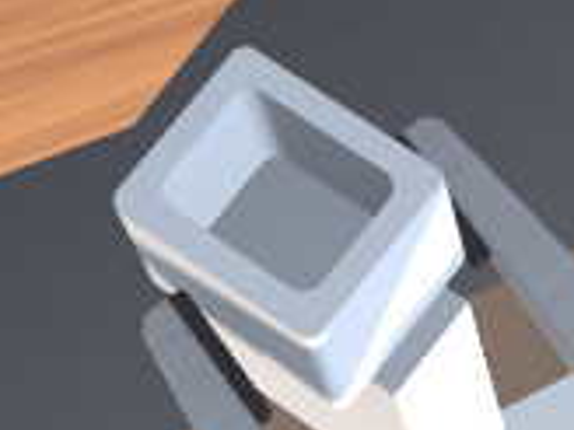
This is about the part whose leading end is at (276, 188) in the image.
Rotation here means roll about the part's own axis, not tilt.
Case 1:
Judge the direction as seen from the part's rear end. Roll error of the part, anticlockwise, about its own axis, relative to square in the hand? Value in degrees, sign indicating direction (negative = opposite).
-17

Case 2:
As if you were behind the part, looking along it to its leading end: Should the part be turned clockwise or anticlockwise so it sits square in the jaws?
Anticlockwise

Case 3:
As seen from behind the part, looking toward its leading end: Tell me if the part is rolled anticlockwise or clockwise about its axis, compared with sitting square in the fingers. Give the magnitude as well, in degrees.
17 degrees clockwise
